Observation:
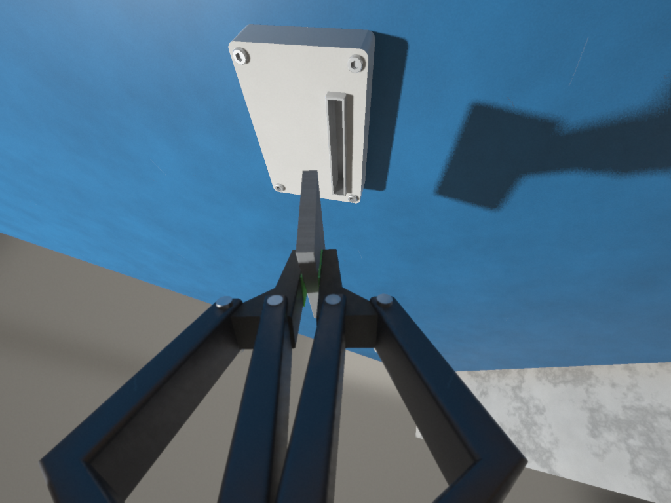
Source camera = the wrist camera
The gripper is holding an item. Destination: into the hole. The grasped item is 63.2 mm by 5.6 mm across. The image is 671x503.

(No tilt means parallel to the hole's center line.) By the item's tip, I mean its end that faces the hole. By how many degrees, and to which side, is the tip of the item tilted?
13° to the left

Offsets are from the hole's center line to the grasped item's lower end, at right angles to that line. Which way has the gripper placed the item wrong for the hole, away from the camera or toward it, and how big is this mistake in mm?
Toward the camera, 4 mm.

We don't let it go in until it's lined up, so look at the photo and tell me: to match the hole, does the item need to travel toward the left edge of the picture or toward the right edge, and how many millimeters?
Toward the left edge, 1 mm

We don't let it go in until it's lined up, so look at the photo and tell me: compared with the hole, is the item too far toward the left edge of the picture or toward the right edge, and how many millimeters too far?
Toward the right edge, 1 mm

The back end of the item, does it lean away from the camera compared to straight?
No

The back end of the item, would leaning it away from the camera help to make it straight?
Yes

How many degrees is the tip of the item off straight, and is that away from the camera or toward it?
4°, away from the camera
